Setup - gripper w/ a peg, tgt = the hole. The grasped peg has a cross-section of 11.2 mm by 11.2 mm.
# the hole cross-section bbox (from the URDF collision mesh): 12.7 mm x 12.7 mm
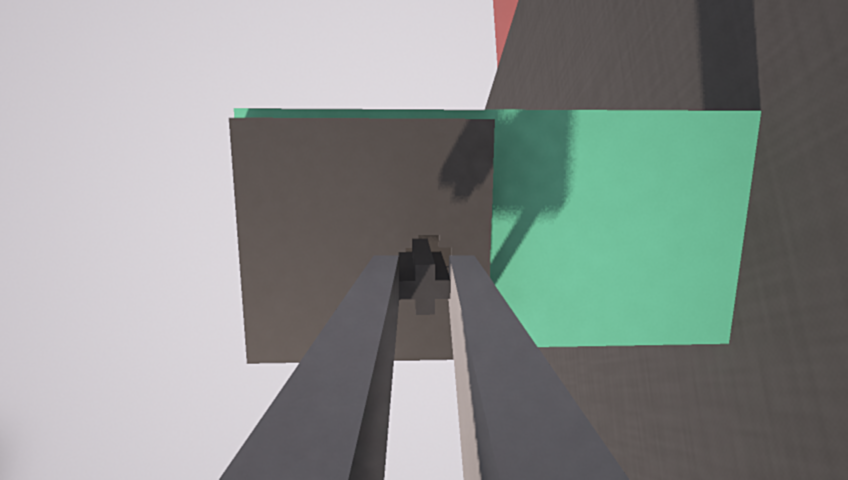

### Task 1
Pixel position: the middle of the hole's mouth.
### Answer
[428, 257]
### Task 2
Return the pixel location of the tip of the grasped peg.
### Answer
[419, 259]
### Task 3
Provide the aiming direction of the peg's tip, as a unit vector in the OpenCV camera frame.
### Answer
[-0.05, -0.22, 0.98]
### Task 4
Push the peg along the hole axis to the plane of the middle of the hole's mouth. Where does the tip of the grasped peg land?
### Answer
[418, 253]
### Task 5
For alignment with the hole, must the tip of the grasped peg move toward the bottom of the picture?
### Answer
Yes
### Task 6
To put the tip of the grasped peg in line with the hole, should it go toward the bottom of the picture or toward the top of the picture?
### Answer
Down
